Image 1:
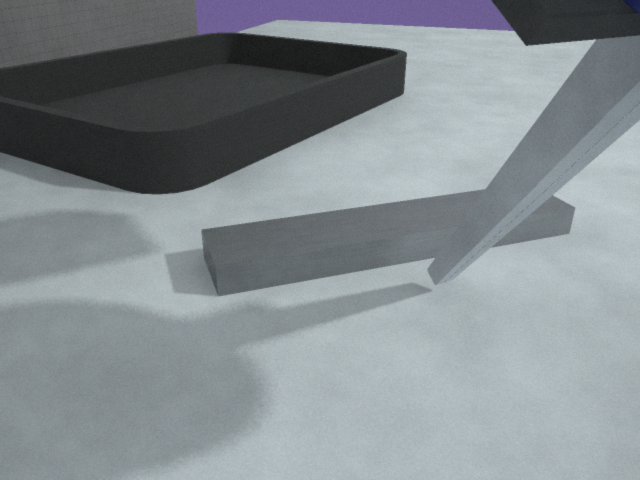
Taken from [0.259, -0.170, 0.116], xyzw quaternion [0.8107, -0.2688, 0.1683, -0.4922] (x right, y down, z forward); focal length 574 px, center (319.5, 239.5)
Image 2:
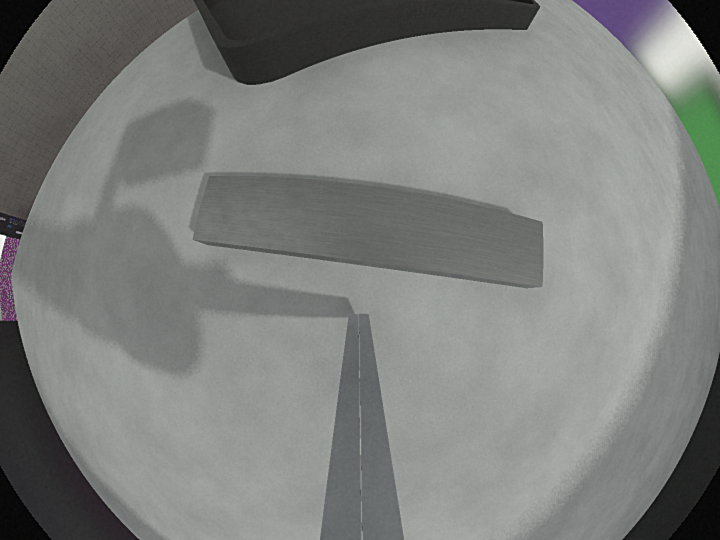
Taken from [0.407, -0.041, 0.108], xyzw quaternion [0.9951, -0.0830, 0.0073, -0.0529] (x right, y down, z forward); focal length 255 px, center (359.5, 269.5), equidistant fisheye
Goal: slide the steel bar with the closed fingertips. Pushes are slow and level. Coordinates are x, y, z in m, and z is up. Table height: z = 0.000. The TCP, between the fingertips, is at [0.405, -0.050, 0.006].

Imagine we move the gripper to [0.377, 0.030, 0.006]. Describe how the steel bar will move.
It slides, and turns clockwise by about 25° (seen from above).
